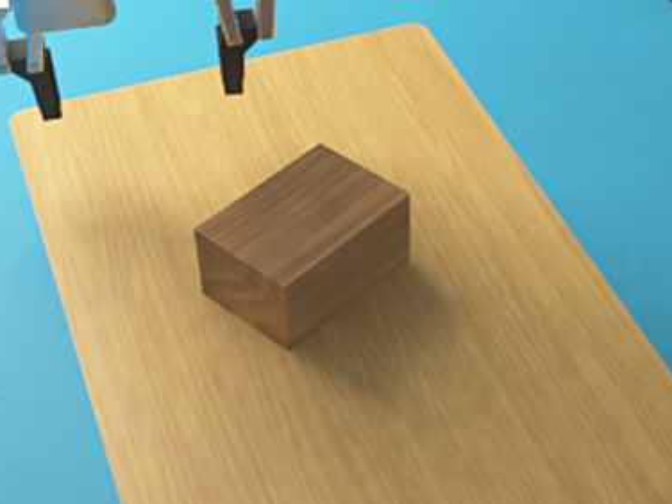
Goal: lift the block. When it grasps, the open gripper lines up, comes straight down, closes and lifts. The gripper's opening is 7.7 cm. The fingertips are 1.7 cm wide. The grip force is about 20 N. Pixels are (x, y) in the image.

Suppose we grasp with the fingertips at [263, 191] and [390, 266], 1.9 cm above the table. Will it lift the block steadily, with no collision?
Yes
